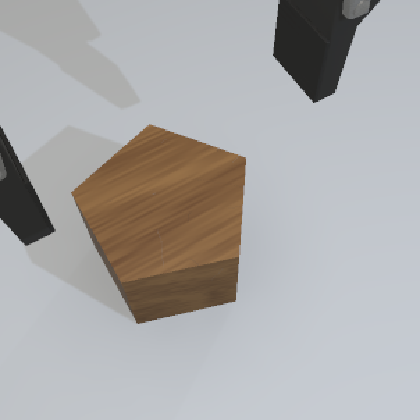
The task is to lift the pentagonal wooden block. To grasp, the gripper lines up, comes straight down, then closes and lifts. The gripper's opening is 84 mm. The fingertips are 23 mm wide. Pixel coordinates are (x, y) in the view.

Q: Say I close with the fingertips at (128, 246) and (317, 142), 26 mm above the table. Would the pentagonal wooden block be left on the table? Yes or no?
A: Yes
